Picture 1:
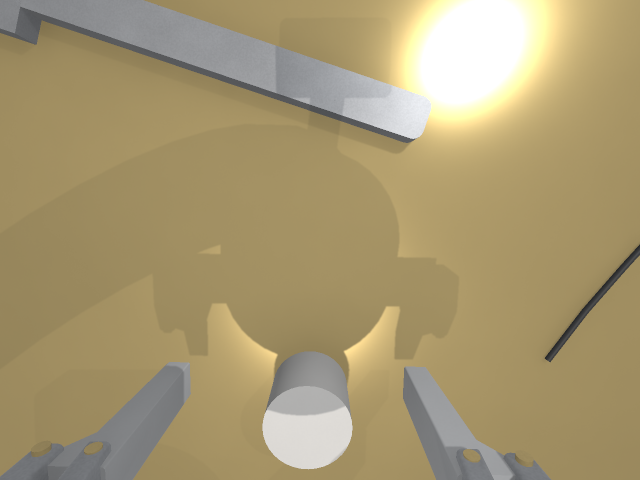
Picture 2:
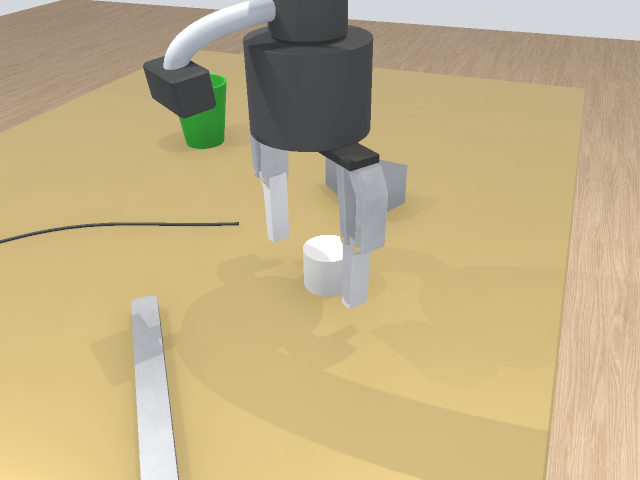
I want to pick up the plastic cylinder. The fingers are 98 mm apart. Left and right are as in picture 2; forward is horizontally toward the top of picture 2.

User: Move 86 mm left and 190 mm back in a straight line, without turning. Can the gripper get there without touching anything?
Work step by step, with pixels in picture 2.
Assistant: Path of the gripper's tip: (313, 266) to (144, 476)
Height above the table: 25 mm to 25 mm
Nothing is in the way.
Answer: Yes
